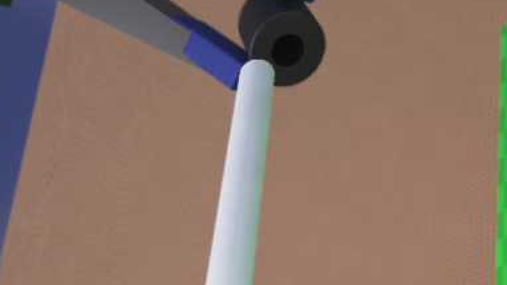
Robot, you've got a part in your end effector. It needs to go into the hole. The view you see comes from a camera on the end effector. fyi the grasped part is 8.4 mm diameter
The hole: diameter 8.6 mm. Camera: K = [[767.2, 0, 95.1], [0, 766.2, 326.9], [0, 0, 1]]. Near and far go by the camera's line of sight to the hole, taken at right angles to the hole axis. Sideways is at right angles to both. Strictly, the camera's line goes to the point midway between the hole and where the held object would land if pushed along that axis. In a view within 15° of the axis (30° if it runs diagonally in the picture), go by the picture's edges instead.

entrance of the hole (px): [287, 50]
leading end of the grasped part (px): [257, 74]
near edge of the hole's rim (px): [281, 36]
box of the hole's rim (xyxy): [271, 33, 304, 66]
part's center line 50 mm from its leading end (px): [239, 206]
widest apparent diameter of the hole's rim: 35 px
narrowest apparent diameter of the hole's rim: 30 px
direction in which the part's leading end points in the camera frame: [0.21, -0.75, 0.63]
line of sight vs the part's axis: 31°
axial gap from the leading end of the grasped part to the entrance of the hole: 18 mm
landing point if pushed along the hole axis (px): [248, 52]
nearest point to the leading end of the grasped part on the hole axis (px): [299, 72]
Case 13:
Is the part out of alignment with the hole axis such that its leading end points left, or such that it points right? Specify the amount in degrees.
right, 15°
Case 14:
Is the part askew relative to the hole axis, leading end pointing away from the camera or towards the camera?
towards
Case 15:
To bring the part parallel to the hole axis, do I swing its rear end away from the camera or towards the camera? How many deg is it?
towards, 6°
